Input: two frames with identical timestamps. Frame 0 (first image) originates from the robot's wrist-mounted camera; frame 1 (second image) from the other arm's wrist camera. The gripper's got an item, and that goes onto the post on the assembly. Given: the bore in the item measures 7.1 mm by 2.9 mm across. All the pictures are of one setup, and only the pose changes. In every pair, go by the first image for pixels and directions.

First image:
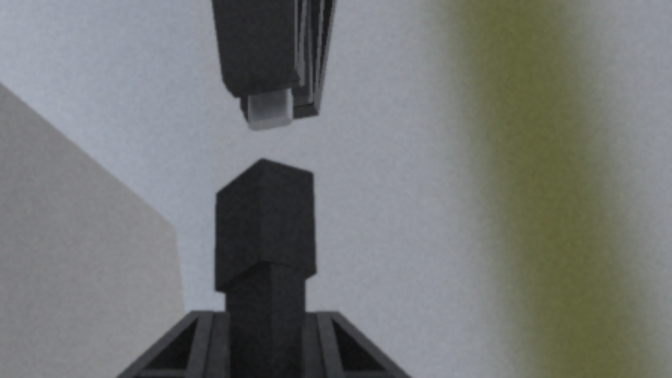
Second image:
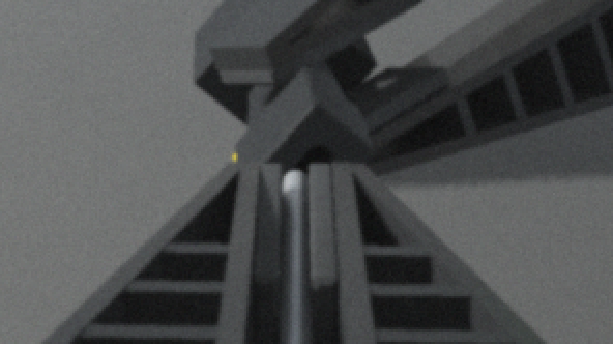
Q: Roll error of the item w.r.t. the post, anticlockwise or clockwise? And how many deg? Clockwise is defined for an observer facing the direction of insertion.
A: anticlockwise, 41°
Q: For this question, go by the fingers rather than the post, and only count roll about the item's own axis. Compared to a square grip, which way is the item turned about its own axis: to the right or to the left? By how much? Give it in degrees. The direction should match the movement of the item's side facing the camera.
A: right, 31°
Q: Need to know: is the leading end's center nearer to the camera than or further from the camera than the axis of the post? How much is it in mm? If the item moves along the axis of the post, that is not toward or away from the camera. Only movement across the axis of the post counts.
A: nearer, 1 mm
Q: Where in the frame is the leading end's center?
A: (263, 182)
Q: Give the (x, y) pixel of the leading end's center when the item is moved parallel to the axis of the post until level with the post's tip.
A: (264, 120)

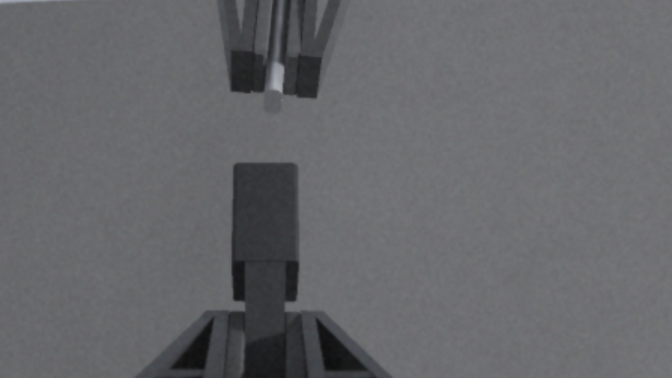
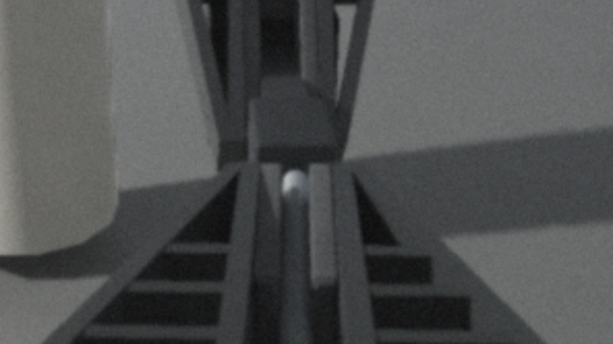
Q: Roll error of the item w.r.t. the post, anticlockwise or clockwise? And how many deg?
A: anticlockwise, 2°
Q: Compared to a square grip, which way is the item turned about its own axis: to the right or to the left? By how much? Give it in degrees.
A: 0°
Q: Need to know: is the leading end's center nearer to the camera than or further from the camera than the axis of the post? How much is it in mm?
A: further, 4 mm
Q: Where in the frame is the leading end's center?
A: (265, 185)
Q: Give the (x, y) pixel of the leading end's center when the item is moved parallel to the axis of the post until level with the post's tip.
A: (271, 116)

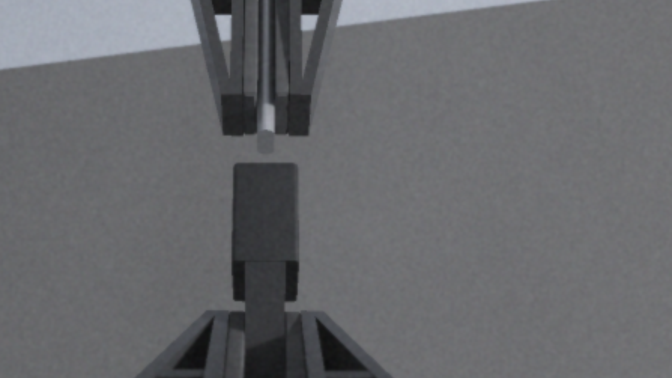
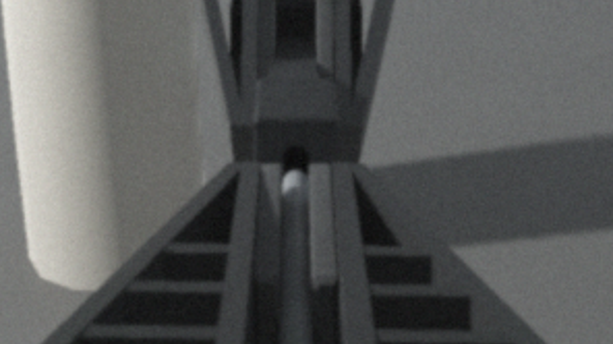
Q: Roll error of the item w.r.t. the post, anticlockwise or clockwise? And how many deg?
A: 0°
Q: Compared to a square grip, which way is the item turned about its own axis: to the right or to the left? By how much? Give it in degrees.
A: 0°
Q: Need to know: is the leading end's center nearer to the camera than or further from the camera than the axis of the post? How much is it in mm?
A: 0 mm
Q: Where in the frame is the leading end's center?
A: (265, 185)
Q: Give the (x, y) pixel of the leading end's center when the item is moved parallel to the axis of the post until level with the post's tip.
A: (265, 142)

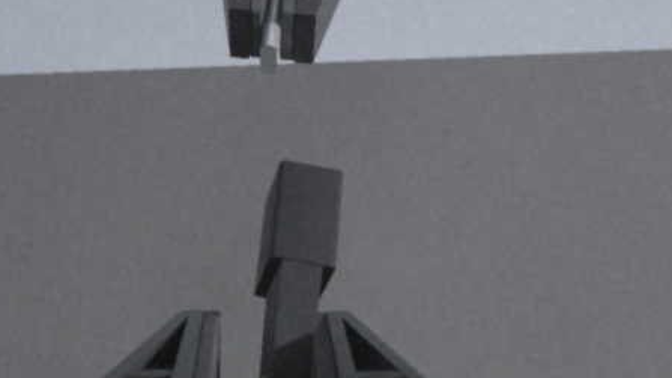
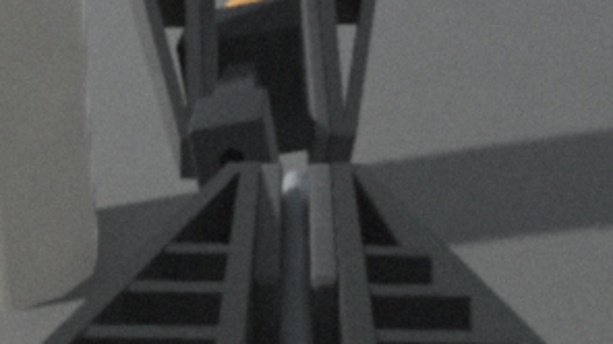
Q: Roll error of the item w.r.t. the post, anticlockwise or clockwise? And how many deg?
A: clockwise, 10°
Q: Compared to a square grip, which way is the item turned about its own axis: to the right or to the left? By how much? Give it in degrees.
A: right, 10°
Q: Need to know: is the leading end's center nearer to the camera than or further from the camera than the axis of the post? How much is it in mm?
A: further, 4 mm
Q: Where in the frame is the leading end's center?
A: (303, 187)
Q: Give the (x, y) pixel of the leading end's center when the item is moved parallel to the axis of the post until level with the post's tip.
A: (313, 82)

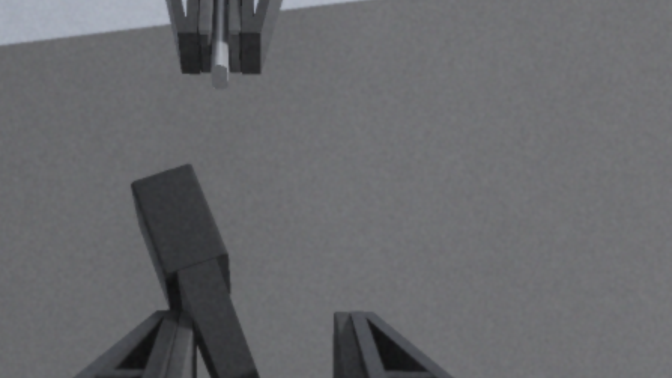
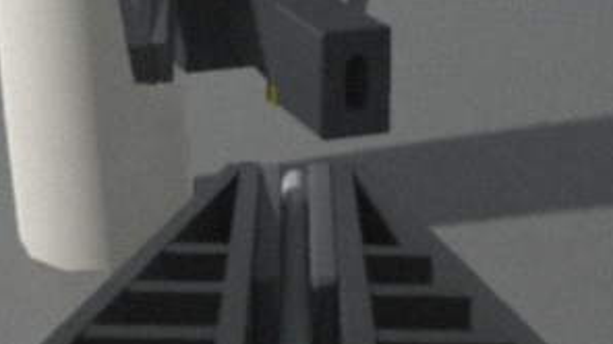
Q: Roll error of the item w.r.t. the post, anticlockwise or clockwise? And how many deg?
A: 0°
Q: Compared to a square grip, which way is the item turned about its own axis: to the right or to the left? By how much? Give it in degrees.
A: 0°
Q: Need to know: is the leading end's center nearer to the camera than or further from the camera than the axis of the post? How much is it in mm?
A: nearer, 5 mm
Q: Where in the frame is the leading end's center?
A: (164, 195)
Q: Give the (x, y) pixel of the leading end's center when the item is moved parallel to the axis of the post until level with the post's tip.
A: (172, 57)

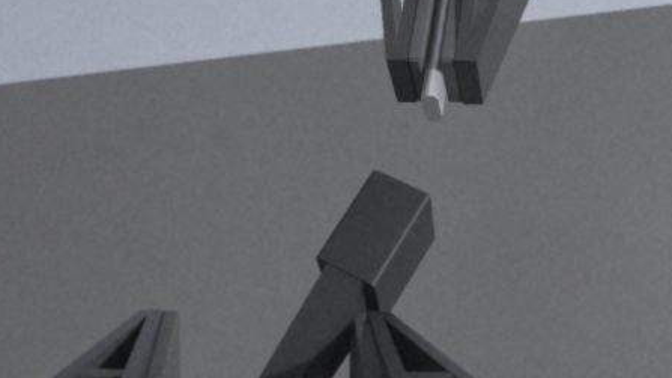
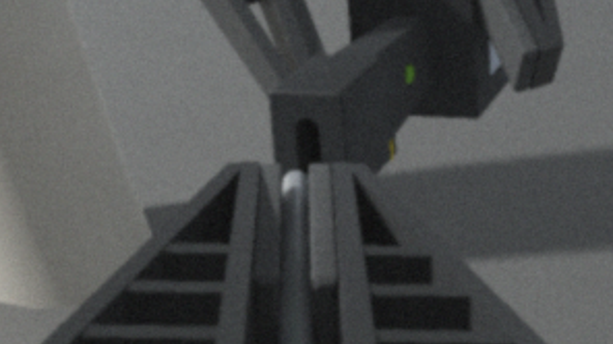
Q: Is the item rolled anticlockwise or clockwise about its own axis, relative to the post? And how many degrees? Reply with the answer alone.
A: clockwise, 5°
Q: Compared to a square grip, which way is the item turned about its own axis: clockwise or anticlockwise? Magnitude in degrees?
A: anticlockwise, 12°
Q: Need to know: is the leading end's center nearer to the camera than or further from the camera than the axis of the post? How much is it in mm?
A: 0 mm
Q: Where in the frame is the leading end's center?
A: (405, 203)
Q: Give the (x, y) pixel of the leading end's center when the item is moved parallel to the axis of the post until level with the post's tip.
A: (421, 107)
